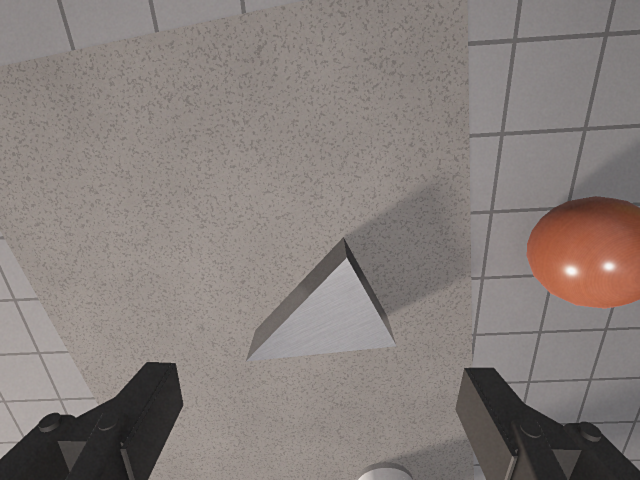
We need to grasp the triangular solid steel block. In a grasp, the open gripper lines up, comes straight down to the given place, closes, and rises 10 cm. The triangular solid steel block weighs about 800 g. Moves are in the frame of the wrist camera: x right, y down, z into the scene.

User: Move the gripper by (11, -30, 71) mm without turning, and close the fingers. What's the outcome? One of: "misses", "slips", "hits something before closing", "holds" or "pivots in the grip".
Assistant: misses

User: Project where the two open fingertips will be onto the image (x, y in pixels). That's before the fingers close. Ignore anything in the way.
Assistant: (254, 274) and (424, 277)

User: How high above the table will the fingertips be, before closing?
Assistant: 39 mm

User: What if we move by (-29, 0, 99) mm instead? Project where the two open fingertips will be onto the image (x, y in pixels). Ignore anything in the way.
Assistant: (200, 316) and (348, 318)

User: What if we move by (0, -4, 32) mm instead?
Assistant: (211, 343) and (428, 346)
